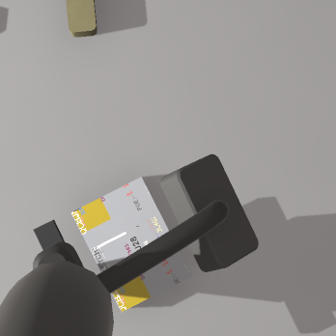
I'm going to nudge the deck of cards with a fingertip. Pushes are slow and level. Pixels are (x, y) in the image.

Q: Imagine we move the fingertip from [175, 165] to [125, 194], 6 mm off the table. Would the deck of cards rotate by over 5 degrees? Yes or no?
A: Yes
